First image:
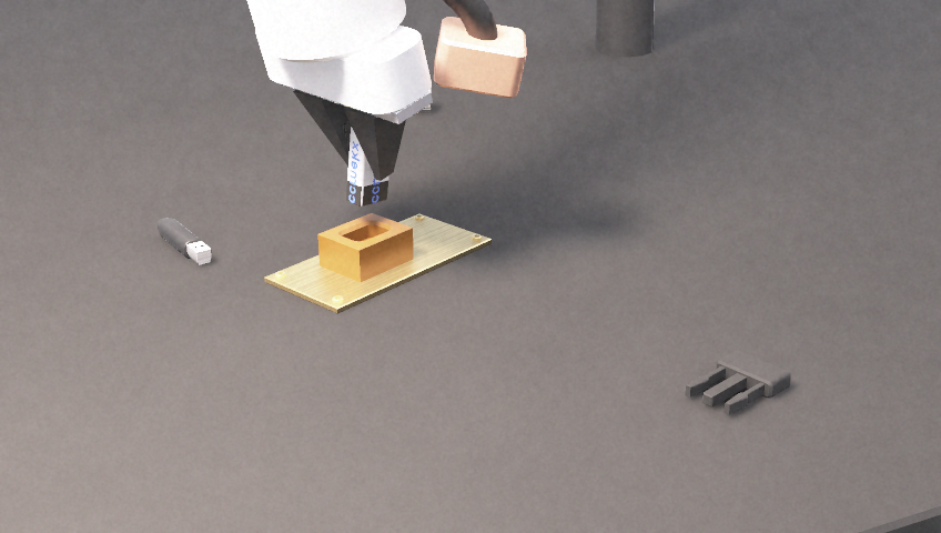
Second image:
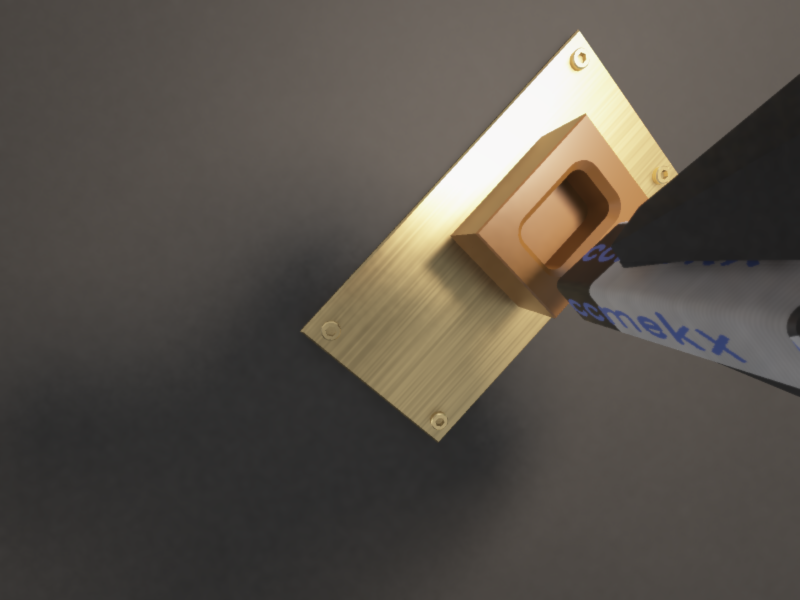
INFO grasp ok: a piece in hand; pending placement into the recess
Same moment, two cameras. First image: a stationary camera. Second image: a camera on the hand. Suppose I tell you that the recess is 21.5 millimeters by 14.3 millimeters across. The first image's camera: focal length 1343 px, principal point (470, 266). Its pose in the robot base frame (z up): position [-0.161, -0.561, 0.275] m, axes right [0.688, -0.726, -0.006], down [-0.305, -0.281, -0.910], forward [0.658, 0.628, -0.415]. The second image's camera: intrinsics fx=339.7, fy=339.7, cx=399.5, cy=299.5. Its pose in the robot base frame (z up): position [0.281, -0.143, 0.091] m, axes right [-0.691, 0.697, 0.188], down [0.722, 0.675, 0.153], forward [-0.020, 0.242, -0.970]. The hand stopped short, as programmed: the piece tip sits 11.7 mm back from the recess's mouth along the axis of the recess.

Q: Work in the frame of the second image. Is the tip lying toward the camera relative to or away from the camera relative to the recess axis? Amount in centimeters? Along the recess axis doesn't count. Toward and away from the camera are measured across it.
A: 0.1 cm toward

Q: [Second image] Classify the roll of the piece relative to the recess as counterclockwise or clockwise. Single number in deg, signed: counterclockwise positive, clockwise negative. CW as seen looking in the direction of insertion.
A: -3

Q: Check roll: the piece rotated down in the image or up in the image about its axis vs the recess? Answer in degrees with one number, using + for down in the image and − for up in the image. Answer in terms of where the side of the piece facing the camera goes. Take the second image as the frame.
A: -3

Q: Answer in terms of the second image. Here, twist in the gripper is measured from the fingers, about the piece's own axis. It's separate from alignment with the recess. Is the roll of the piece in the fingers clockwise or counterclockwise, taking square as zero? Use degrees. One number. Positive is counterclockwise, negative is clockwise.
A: 0

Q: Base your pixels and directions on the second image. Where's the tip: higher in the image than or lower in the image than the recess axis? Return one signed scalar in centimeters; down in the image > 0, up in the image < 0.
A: 1.1

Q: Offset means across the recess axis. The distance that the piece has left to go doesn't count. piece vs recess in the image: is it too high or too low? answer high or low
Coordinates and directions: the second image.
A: low

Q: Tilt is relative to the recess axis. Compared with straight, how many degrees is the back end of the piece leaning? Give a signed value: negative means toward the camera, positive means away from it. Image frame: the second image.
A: -6°

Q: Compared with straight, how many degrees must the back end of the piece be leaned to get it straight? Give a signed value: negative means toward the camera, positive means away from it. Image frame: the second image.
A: +6°
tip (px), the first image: (366, 199)
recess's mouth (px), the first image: (365, 230)
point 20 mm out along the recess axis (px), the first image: (363, 192)
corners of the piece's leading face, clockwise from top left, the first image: (344, 199), (373, 191), (388, 199), (359, 207)
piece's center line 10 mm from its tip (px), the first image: (368, 180)
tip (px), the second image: (604, 272)
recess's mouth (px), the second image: (570, 219)
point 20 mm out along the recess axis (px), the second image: (649, 211)
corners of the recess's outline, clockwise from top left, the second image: (584, 161), (619, 207), (558, 275), (519, 232)
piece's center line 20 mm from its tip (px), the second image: (699, 280)
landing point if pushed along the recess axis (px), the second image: (565, 268)
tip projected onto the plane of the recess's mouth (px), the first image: (367, 221)
